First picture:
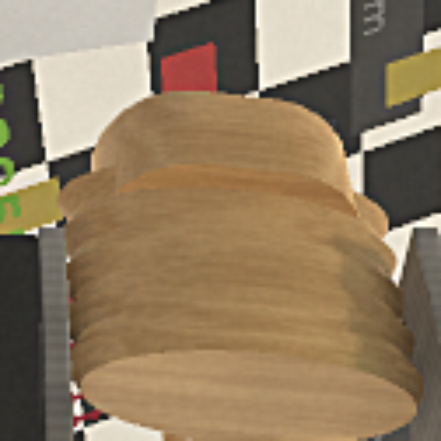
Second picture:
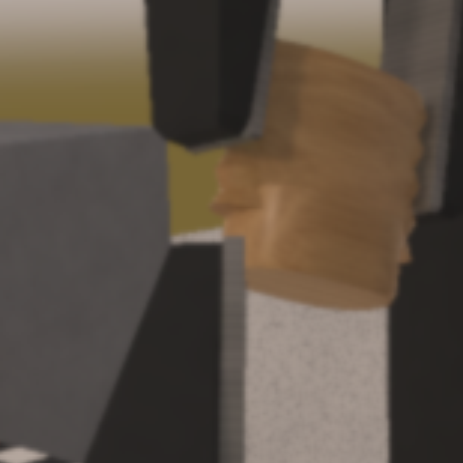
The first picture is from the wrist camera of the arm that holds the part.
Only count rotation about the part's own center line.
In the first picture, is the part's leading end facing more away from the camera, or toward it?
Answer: away
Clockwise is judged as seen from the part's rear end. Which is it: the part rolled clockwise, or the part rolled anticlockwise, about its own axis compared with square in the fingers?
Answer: clockwise
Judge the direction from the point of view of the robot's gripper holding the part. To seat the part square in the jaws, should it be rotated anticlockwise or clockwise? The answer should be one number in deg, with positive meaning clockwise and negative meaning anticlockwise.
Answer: -7.9
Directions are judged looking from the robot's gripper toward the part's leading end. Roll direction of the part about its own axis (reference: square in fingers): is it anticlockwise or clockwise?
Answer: clockwise
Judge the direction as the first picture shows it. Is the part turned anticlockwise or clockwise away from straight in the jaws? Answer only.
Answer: clockwise
